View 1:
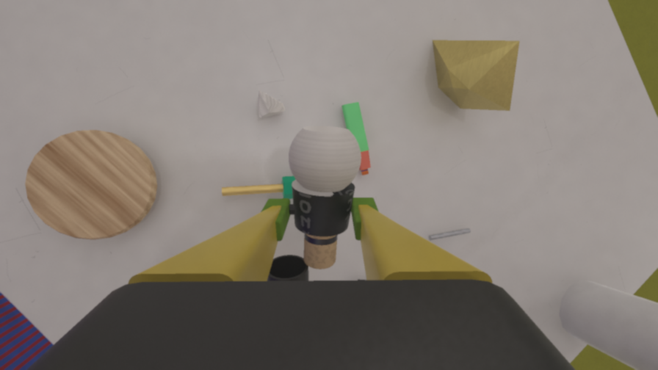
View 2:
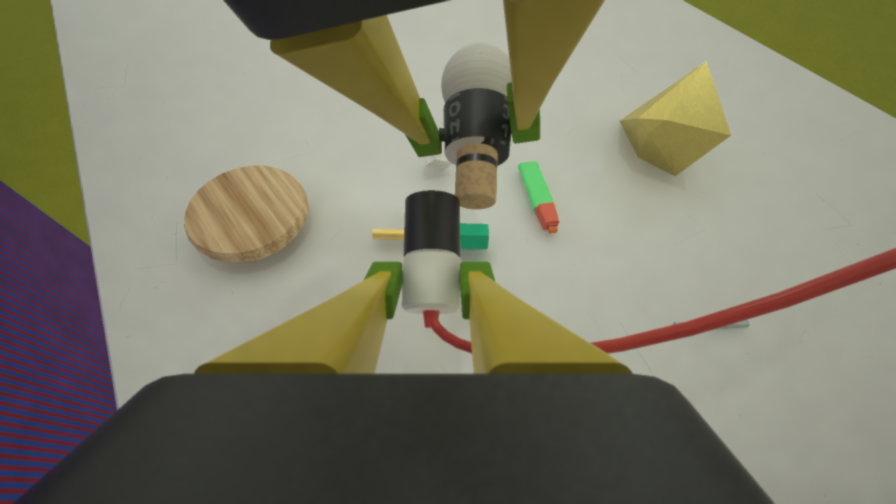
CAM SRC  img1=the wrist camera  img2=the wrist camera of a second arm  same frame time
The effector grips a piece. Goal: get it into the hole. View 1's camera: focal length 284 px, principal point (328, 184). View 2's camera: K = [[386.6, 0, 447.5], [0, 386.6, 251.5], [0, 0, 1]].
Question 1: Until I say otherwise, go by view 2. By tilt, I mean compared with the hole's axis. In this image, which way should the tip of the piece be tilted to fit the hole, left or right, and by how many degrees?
Right, 3 degrees
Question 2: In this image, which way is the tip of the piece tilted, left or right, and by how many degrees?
Left, 3 degrees
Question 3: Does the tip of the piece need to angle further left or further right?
Further right
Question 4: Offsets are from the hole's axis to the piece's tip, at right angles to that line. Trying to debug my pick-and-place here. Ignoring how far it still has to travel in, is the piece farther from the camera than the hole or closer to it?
Farther
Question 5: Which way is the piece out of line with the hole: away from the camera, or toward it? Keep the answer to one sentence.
It is out of line away from the camera.
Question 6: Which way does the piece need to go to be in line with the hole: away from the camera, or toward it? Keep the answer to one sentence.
It needs to go toward the camera.
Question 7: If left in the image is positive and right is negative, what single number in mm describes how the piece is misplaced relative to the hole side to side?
-17.1 mm
